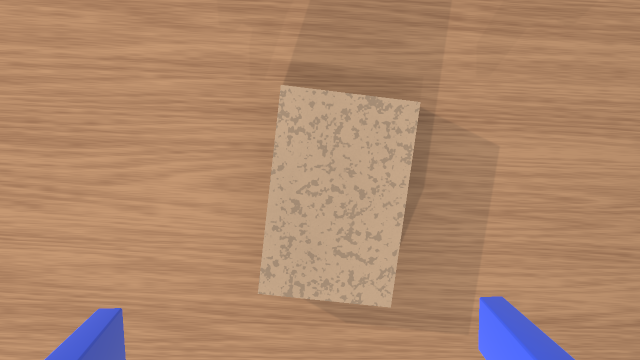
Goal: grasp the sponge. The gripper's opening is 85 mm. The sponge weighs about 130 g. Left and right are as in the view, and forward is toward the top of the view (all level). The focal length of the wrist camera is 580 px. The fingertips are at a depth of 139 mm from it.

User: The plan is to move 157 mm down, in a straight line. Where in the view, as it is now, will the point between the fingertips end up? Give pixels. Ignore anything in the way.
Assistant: [300, 205]

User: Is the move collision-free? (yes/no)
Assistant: no

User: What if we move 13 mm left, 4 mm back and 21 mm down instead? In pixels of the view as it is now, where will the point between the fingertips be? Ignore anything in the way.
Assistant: [255, 313]

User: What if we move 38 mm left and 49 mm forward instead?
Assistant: [135, 124]

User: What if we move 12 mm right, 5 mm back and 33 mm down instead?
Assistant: [341, 301]
